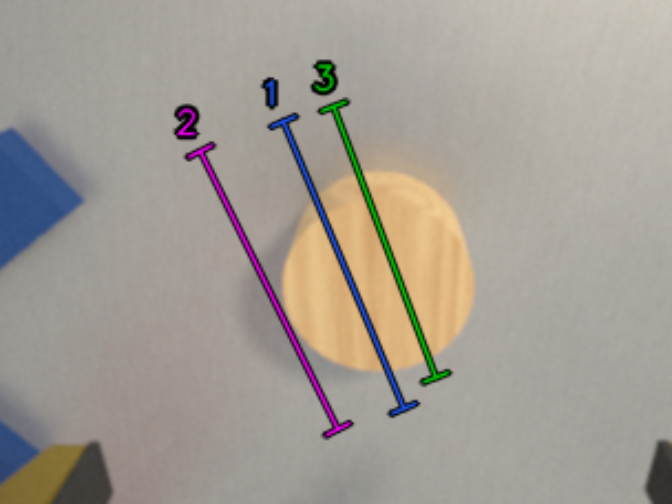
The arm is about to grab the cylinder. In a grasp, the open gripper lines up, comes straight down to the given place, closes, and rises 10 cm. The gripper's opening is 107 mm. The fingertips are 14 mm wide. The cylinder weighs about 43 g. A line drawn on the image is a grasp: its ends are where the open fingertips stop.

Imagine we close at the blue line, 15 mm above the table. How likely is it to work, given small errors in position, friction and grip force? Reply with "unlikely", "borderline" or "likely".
likely
